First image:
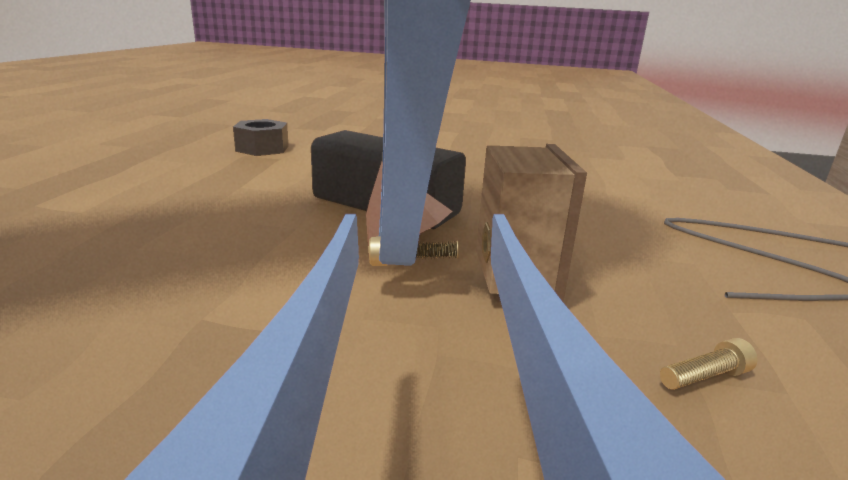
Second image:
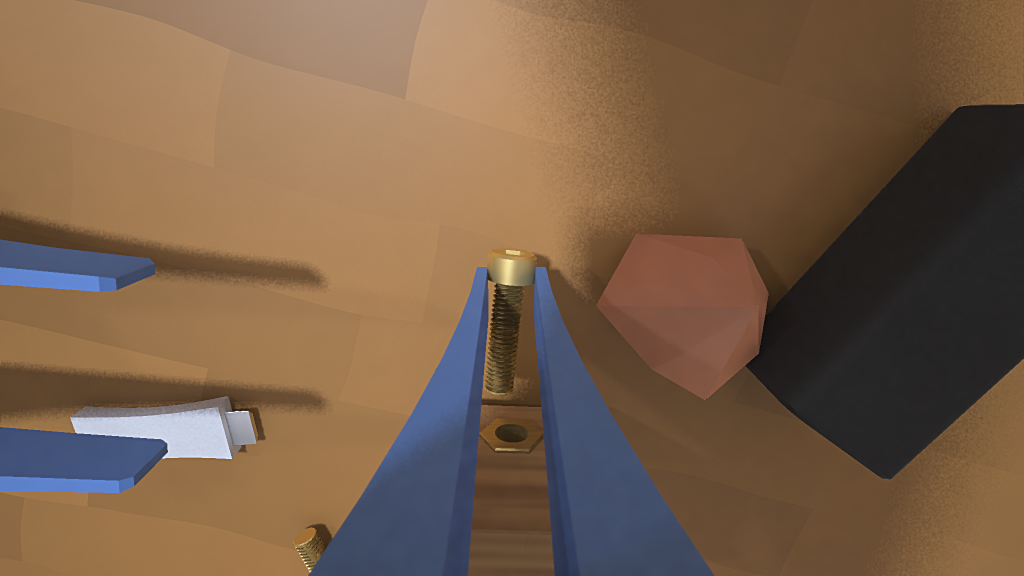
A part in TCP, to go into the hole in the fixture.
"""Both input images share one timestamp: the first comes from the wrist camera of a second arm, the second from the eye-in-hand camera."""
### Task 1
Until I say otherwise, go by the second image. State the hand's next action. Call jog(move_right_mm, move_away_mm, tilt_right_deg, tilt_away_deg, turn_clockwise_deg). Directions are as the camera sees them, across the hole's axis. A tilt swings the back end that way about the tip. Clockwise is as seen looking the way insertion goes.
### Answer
jog(4.2, -1.7, -3, -4, 0)
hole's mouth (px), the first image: [485, 242]
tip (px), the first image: [458, 249]
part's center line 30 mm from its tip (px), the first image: [387, 251]
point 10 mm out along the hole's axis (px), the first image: [462, 241]
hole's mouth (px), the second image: [511, 433]
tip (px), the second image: [498, 389]
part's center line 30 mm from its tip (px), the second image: [510, 280]
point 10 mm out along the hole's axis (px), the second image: [513, 400]
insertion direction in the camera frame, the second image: [-0.05, 0.95, 0.31]
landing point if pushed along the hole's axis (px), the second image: [496, 428]
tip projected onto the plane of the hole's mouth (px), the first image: [486, 250]
